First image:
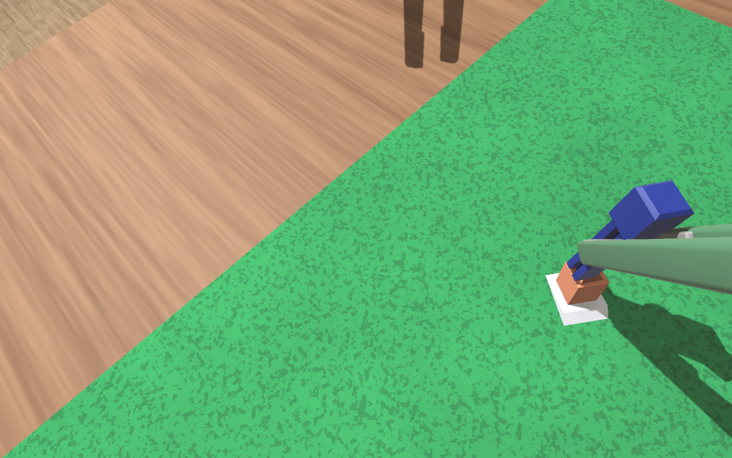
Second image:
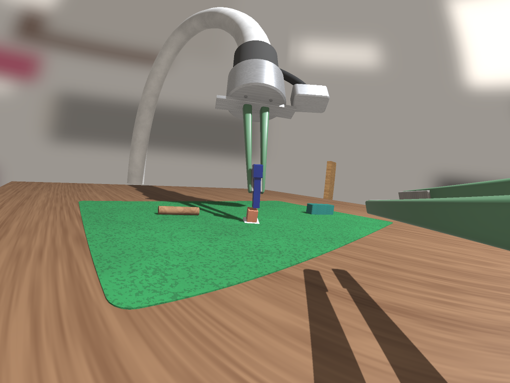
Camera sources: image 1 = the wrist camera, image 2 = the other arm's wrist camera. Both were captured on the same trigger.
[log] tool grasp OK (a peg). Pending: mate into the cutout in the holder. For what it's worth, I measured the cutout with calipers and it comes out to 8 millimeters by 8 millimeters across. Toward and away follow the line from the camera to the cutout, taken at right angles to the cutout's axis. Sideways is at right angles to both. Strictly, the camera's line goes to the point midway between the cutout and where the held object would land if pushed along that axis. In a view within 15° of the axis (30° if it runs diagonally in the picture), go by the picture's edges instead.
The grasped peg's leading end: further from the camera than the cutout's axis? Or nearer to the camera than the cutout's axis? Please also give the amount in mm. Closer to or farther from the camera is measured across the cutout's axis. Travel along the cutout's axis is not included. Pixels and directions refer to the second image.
0 mm
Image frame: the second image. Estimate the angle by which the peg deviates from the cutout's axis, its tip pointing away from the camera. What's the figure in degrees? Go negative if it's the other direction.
-9
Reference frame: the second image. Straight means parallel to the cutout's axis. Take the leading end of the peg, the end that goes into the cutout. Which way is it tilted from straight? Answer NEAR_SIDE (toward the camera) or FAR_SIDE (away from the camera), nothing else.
NEAR_SIDE
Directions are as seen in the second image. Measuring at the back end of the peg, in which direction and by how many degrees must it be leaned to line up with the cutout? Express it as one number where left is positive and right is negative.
-5°
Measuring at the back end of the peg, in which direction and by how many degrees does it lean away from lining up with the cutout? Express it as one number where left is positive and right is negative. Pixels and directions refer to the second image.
+5°
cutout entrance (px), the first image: (587, 271)
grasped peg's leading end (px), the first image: (580, 270)
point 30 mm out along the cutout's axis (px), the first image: (618, 221)
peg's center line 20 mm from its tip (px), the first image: (607, 246)
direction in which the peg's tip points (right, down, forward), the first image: [0.05, 0.47, 0.88]
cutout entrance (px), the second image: (252, 208)
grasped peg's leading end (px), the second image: (255, 207)
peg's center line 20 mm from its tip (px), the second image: (256, 190)
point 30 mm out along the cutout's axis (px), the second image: (256, 183)
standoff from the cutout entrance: 2 mm
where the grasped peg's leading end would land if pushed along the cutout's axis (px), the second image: (255, 209)
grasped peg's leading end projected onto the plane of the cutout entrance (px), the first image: (578, 272)
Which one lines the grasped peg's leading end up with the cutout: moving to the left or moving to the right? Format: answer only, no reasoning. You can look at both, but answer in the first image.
right
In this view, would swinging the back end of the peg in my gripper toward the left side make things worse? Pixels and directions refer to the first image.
No
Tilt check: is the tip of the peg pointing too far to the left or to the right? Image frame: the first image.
left
